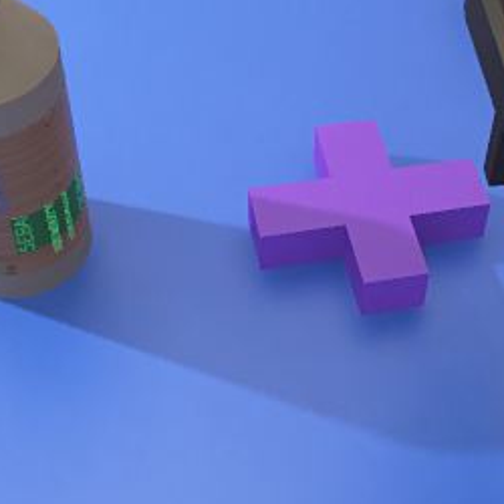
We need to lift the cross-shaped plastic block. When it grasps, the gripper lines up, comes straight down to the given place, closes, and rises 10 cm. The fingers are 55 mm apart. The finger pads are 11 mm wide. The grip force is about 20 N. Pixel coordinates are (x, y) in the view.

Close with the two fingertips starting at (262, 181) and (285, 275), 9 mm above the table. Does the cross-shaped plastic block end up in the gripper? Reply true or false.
true
